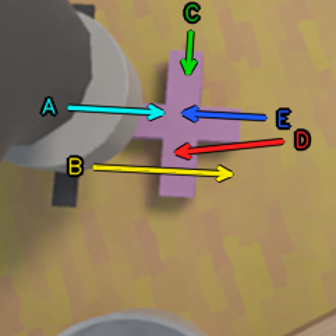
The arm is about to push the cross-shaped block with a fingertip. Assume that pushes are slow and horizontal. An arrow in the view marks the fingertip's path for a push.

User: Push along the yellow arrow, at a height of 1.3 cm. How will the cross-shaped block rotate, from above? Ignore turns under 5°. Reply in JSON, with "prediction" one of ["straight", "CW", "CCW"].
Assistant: {"prediction": "CCW"}
